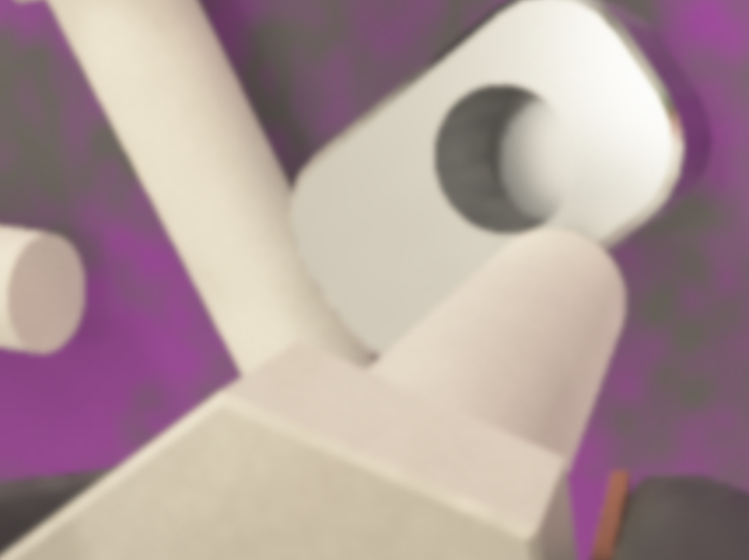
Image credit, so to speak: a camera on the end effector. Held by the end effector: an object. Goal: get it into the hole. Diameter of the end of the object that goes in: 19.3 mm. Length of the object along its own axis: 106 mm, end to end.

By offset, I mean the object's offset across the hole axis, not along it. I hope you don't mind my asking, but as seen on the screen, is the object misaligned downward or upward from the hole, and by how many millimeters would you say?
Downward, 19 mm
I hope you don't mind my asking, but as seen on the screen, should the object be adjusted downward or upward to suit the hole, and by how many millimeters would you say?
Upward, 19 mm
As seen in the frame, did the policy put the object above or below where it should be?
Below
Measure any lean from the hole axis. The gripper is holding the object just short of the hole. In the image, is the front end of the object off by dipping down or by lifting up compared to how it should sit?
up
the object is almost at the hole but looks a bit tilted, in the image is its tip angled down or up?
its tip is angled up.
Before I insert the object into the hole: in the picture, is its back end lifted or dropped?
Dropped
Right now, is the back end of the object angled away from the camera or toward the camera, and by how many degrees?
Toward the camera, 6 degrees
